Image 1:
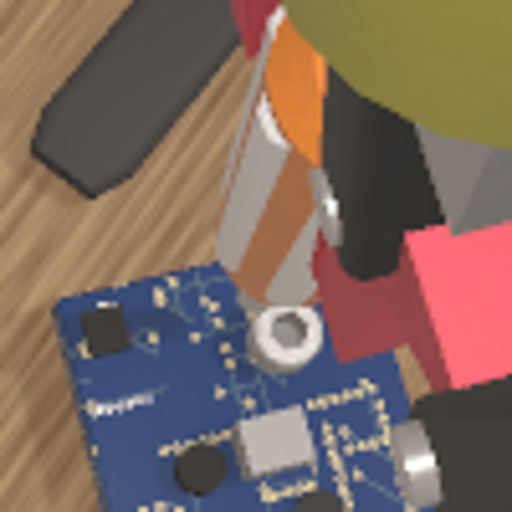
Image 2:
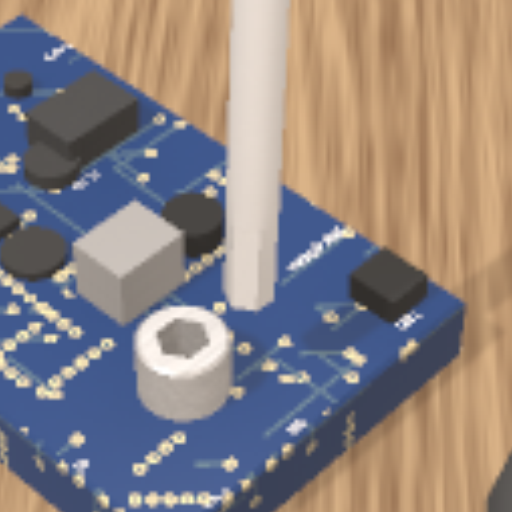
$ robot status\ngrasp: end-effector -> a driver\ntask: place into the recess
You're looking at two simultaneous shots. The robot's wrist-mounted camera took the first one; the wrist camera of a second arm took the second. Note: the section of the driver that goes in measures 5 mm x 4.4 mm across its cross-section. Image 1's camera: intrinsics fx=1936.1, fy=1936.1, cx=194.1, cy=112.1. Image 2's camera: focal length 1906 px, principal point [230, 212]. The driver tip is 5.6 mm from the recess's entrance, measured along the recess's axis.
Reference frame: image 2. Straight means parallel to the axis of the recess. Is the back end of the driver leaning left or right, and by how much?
Right, 2°

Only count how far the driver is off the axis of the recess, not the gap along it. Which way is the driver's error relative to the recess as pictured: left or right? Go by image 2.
Right

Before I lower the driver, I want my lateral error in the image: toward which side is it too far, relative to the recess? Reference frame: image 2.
The right.

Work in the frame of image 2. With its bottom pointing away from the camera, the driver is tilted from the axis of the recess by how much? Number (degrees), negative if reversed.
-8
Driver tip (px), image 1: [254, 297]
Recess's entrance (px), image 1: [289, 330]
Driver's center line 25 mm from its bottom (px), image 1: [267, 273]
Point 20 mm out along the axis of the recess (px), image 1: [317, 299]
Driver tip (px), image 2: [248, 297]
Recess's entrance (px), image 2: [182, 338]
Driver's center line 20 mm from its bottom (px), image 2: [255, 126]
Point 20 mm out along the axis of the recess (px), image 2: [178, 192]
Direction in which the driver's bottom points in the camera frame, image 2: [-0.02, 0.81, 0.59]
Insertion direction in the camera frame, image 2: [0.00, 0.72, 0.70]
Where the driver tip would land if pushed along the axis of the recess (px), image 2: [248, 336]
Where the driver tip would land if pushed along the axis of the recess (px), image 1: [247, 306]
